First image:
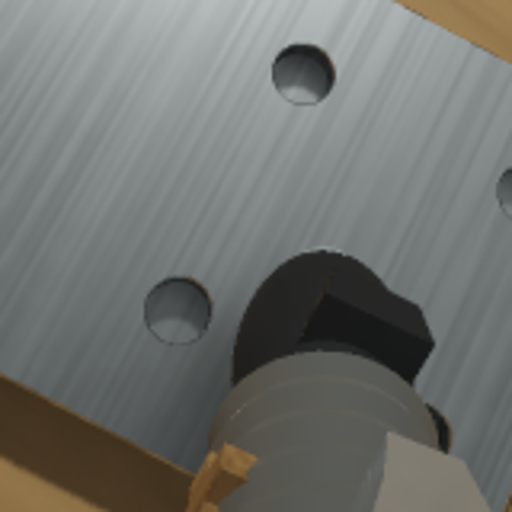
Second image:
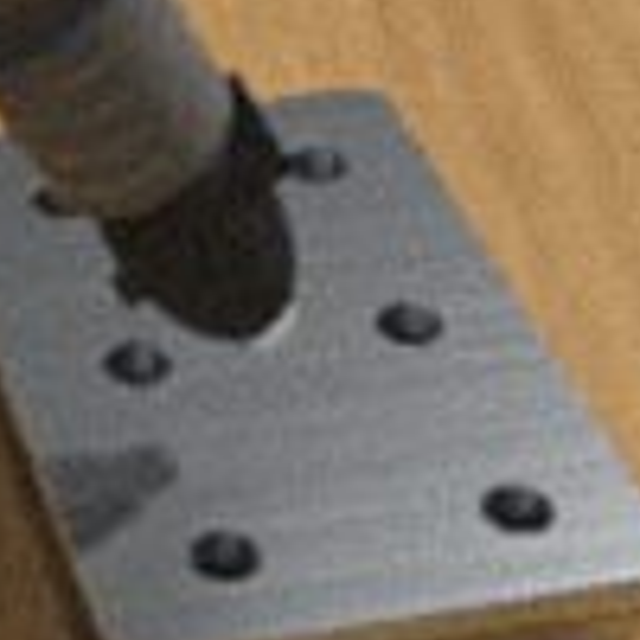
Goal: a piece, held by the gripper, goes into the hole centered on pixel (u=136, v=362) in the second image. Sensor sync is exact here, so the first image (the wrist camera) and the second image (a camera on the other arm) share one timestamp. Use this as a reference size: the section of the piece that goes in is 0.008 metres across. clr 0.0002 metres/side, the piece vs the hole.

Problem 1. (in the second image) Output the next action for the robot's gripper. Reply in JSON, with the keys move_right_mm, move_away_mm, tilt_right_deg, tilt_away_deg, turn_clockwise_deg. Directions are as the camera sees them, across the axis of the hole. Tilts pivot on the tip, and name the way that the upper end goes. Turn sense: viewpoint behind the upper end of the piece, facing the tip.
{"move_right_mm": -14.4, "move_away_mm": 8.3, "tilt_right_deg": 26, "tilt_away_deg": 20, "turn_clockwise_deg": 0}
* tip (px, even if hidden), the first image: (322, 275)
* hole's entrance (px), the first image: (178, 310)
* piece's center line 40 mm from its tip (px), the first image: (323, 468)
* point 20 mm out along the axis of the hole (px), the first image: (188, 296)
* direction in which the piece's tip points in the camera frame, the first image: [0.00, -0.27, 0.96]
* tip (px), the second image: (263, 325)
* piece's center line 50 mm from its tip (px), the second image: (85, 58)
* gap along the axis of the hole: 14.5 mm
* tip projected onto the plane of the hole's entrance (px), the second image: (247, 419)
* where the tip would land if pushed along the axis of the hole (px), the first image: (304, 287)

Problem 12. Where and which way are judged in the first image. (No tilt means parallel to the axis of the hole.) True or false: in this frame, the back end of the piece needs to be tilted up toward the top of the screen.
True

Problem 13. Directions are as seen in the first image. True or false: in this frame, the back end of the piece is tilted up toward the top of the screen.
False
